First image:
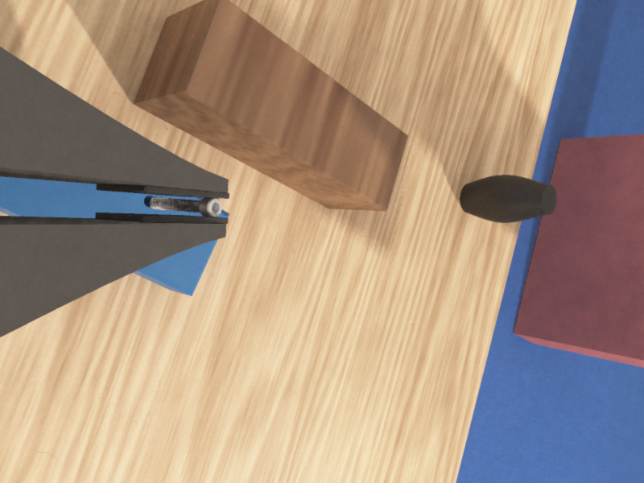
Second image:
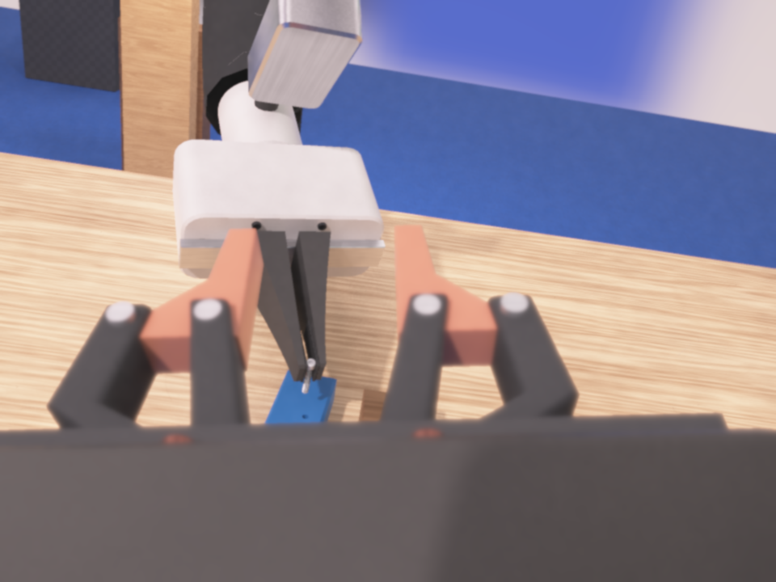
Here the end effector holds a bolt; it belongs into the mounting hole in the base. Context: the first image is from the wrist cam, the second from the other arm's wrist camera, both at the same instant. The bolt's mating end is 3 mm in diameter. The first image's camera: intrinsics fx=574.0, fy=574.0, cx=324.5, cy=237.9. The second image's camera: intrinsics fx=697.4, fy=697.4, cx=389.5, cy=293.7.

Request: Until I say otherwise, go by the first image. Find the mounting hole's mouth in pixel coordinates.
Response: (149, 201)
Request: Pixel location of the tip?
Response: (154, 203)
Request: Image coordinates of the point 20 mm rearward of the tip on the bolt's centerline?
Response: (212, 207)
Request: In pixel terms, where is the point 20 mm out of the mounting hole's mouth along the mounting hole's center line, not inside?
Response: (186, 202)
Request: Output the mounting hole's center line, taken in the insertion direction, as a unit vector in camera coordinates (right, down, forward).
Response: [-0.67, -0.07, 0.74]
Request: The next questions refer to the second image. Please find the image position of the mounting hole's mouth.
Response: (305, 416)
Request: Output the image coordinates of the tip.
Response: (305, 391)
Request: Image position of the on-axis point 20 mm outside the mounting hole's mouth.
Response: (309, 382)
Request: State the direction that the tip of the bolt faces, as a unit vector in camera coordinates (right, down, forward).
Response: [-0.21, 0.73, 0.65]
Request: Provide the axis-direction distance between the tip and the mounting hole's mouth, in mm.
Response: 12 mm
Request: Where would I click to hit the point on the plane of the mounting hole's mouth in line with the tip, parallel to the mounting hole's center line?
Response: (302, 411)
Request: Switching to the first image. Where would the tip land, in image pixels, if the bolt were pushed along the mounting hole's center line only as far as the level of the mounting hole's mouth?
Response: (133, 202)
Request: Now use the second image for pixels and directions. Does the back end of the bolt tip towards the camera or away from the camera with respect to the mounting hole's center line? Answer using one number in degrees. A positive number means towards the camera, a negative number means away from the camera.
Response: 14
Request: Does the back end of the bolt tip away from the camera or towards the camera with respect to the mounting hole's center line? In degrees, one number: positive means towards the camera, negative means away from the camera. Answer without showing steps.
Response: 14
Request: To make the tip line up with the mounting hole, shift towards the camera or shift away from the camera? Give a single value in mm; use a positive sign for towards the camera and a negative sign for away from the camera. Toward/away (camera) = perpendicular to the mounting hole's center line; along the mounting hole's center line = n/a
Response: 4
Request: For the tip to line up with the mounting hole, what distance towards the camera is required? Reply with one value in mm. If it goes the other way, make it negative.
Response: 4
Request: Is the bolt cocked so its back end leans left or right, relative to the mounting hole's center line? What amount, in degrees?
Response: Right, 3°
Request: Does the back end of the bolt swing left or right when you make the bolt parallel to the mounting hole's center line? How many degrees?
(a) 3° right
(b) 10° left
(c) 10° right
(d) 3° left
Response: d
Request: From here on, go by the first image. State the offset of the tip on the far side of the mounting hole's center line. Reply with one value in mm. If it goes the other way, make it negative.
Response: -4
